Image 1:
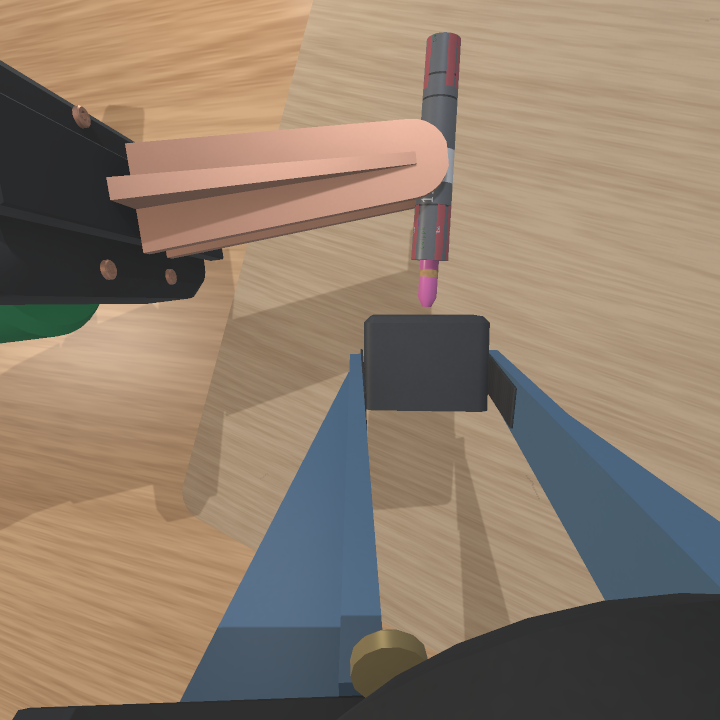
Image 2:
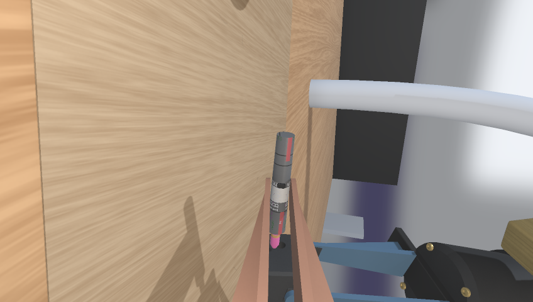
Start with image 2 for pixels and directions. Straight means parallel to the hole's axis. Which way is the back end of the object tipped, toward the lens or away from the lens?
Away from the lens
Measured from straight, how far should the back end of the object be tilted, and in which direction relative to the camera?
3°, toward the camera
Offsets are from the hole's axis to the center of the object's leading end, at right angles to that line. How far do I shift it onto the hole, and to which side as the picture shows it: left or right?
3.9 mm to the right
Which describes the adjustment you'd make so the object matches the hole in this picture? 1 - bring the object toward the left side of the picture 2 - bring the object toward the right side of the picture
2
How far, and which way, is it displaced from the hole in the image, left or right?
3.9 mm left
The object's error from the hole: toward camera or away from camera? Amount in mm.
Toward camera, 4.0 mm.
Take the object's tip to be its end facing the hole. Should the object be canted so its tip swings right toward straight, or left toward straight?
Right
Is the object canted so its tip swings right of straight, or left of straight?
Left
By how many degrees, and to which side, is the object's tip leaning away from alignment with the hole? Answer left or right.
3 degrees, left
